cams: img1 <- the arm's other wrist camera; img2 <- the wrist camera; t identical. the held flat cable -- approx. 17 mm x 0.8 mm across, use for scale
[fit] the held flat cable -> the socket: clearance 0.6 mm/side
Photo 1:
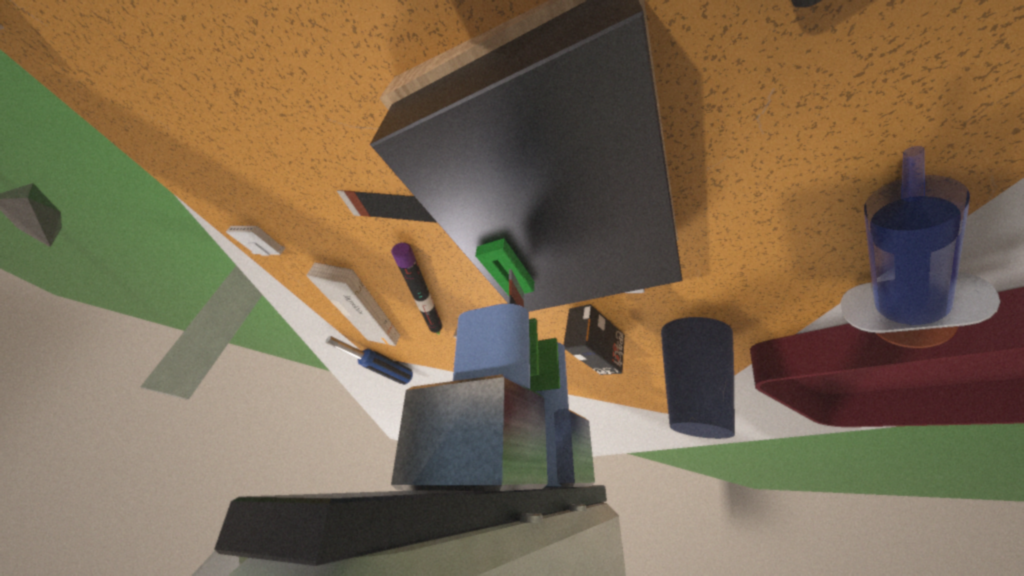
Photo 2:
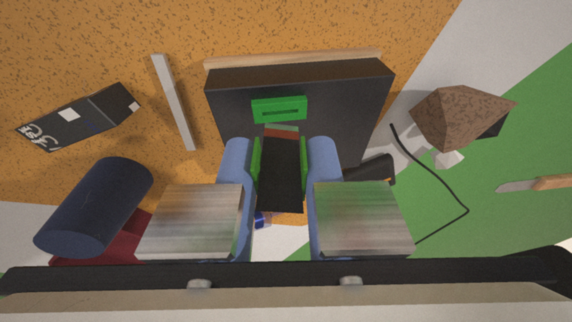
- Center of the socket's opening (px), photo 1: [506, 275]
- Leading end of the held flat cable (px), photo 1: [516, 281]
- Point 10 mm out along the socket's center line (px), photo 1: [504, 297]
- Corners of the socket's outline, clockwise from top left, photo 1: [492, 261], [497, 260], [519, 288], [514, 289]
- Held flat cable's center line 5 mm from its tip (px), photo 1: [516, 293]
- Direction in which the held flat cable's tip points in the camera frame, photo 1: [0.00, -0.87, 0.49]
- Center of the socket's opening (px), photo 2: [280, 112]
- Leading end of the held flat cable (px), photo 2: [281, 125]
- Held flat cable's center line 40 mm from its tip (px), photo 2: [280, 192]
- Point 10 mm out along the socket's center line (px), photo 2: [282, 125]
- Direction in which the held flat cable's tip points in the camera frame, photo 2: [-0.02, -0.75, 0.66]
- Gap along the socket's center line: 4.1 mm
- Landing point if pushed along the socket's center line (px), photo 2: [280, 120]
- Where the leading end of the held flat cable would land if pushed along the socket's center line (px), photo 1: [517, 272]

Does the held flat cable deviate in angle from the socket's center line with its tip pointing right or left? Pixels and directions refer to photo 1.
Left

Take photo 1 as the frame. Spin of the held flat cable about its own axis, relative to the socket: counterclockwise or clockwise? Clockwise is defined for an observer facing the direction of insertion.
Clockwise

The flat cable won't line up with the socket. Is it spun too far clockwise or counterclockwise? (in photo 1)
It's spun 10° too far clockwise.

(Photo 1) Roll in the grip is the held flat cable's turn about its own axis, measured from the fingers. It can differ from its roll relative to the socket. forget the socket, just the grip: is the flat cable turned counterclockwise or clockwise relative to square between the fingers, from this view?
clockwise

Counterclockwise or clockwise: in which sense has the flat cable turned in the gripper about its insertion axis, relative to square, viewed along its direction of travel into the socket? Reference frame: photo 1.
Clockwise

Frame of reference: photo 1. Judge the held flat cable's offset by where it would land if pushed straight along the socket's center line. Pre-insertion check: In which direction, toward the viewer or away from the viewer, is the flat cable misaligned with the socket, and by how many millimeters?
Toward the viewer, 2.3 mm

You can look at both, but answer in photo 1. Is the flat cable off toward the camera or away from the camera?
toward the camera

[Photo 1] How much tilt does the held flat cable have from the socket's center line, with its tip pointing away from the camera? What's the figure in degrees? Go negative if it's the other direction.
-6

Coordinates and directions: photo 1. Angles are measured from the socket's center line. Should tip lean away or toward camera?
away

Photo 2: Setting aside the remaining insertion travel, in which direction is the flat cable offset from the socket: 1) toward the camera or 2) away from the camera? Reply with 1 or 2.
2
